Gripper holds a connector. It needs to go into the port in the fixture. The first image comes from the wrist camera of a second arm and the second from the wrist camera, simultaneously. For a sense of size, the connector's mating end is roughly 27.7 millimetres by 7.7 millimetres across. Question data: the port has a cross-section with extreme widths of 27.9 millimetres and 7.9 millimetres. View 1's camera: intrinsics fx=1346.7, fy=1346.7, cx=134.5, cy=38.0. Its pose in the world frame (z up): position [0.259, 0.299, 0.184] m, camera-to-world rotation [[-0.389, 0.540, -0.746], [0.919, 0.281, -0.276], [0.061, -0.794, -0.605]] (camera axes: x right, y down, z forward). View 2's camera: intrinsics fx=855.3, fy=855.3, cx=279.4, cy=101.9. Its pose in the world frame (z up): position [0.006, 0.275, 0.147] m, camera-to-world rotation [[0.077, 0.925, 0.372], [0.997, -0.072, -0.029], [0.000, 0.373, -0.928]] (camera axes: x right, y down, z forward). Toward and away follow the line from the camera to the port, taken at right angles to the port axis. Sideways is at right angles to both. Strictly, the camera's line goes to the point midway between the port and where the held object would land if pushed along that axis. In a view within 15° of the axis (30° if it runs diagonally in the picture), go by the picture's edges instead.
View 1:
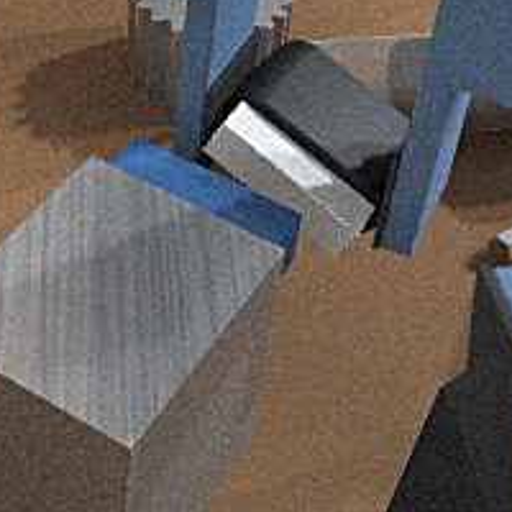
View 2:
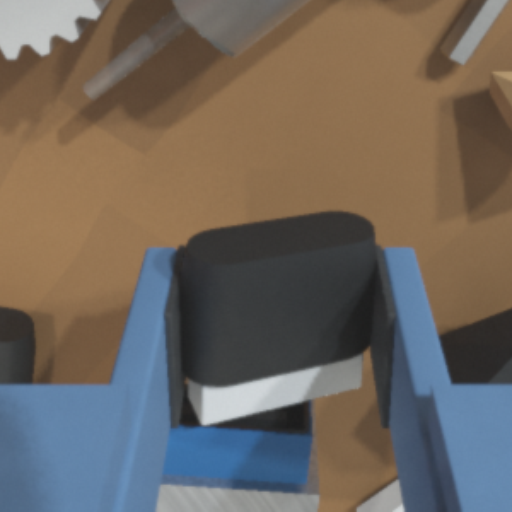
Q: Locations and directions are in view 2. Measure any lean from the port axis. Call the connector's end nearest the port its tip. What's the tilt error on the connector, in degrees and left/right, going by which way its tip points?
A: 3° right
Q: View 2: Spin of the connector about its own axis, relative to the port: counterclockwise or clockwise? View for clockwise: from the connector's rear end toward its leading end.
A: counterclockwise
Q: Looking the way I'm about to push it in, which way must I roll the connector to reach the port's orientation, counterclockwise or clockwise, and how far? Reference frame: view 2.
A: Clockwise, 22°.
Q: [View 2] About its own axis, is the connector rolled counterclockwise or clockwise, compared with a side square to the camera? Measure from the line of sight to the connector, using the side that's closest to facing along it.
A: counterclockwise
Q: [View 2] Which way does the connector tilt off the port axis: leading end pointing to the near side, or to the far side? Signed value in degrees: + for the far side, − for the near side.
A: -2
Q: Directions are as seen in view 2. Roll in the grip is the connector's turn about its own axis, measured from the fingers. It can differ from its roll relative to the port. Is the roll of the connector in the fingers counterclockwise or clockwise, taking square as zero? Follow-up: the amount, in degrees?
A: counterclockwise, 22°
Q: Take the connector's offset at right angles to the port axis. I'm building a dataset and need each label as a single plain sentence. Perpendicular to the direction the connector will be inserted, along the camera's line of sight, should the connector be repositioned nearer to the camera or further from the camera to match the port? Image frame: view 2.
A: It should be repositioned further from the camera.
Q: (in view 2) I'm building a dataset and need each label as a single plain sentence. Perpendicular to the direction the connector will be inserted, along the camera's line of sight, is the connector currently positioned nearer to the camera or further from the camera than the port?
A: It is positioned nearer to the camera.
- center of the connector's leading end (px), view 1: (279, 191)
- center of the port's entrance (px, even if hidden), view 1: (214, 197)
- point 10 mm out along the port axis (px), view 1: (243, 163)
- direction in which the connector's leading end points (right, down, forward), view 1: [-0.49, 0.47, -0.73]
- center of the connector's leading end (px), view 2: (275, 391)
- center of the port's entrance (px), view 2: (221, 407)
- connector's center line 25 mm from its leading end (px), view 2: (282, 257)
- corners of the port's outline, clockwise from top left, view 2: (142, 385), (303, 397), (305, 430), (134, 418)
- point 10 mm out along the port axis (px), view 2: (225, 359)
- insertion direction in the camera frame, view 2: [-0.09, 0.92, 0.37]
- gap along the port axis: 6 mm
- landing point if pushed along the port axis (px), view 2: (272, 419)
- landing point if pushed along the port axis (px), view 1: (262, 211)
